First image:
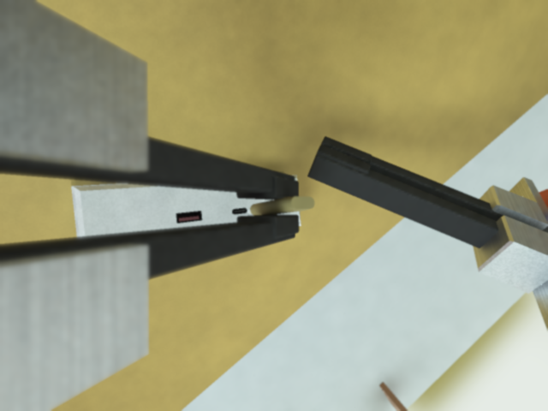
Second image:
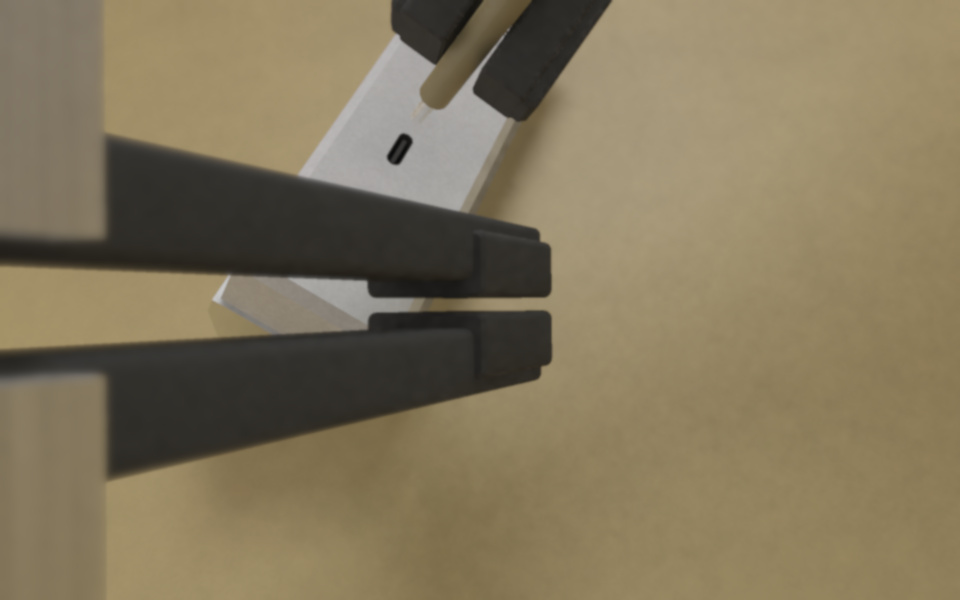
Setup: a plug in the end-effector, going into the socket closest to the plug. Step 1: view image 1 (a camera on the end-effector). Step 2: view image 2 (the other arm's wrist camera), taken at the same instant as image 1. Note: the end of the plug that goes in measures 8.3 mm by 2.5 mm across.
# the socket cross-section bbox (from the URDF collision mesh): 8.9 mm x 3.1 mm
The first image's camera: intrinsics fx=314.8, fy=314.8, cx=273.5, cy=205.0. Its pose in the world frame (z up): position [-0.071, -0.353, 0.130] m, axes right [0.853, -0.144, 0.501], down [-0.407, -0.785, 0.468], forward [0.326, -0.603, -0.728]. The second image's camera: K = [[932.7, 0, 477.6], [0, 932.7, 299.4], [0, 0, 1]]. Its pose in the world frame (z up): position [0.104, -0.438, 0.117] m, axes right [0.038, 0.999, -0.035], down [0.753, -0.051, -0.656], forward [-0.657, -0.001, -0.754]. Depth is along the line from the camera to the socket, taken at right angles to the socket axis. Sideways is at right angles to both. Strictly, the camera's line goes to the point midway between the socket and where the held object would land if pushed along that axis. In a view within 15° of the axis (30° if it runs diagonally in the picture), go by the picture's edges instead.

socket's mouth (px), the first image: (239, 211)
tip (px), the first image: (254, 210)
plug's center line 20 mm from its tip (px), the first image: (276, 207)
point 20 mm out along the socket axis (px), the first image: (258, 211)
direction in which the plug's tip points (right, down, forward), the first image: [-0.52, 0.09, 0.85]
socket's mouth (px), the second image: (400, 149)
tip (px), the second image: (423, 109)
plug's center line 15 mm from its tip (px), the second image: (464, 57)
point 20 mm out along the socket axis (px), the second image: (441, 80)
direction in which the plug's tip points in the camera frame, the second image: [-0.49, 0.42, 0.77]
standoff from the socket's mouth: 13 mm
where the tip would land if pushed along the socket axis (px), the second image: (397, 154)
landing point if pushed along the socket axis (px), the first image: (242, 210)
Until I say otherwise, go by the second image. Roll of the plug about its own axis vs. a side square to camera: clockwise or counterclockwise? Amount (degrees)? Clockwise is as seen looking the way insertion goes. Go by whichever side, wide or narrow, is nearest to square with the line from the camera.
1° clockwise
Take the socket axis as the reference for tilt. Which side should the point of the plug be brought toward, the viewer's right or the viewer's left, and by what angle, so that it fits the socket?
The viewer's right, 5°
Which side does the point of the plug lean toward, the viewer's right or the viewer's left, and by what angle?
The viewer's left, 5°
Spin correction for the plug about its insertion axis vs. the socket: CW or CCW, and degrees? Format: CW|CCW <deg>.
CCW 5
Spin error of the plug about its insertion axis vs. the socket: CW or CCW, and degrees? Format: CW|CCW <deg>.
CW 5
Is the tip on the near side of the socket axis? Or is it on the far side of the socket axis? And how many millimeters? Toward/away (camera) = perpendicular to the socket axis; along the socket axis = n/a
2 mm to the near side
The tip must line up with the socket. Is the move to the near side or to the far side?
far side
